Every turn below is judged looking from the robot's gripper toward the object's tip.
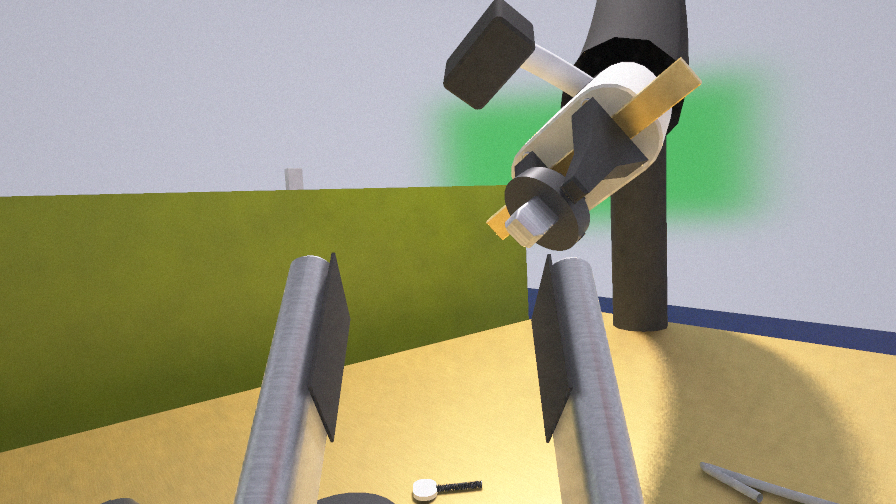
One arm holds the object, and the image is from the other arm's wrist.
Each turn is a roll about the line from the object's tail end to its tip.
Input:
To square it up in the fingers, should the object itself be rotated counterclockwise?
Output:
yes
